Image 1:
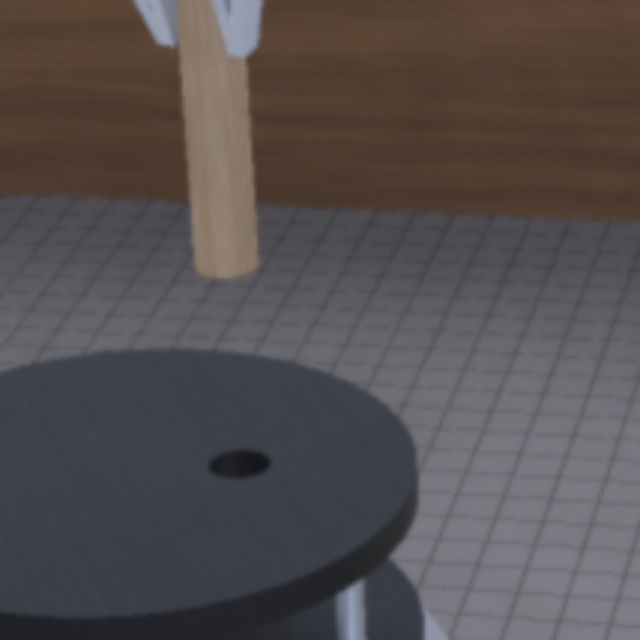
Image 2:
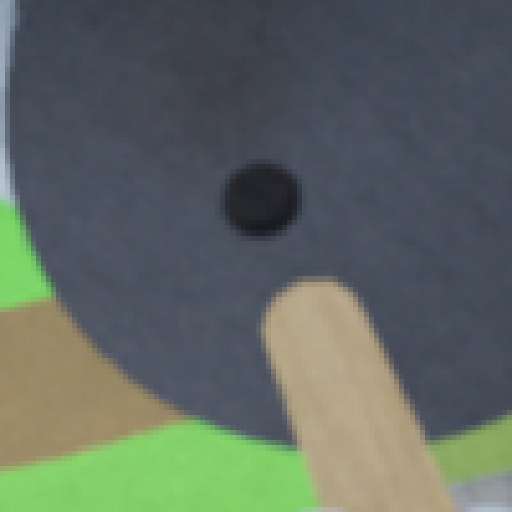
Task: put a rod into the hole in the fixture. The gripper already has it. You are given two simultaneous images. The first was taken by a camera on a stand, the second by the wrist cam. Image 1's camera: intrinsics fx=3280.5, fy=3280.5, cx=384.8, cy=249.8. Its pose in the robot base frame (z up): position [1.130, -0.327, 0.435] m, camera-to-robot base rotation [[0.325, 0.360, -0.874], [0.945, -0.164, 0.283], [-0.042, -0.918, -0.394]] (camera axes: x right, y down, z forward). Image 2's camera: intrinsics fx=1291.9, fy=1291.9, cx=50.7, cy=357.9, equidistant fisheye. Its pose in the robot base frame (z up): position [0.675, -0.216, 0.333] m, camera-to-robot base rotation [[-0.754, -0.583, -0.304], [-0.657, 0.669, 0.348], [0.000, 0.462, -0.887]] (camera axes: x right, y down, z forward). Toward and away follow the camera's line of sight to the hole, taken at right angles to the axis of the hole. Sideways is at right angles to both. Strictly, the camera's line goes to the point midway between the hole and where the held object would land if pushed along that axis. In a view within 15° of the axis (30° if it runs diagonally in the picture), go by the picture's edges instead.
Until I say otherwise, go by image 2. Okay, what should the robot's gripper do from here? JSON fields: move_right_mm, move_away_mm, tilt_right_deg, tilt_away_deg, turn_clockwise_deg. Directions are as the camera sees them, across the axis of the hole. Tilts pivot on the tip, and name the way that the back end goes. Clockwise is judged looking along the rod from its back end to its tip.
{"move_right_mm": 0.0, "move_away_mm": -0.1, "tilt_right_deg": 0, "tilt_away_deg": 0, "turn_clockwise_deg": 0}
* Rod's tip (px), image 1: (226, 265)
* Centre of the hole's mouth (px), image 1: (239, 464)
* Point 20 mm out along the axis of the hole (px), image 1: (233, 365)
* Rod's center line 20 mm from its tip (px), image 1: (219, 160)
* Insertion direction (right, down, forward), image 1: [0.04, 0.92, 0.39]
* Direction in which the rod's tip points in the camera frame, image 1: [0.04, 0.92, 0.39]
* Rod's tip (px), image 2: (313, 326)
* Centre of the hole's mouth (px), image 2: (261, 200)
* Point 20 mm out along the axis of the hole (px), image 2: (285, 257)
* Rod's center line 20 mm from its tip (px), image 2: (349, 415)
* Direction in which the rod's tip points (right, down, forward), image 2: [0.00, -0.46, 0.89]
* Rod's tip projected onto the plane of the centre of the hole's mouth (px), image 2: (261, 201)
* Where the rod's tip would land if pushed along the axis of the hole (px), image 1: (239, 464)
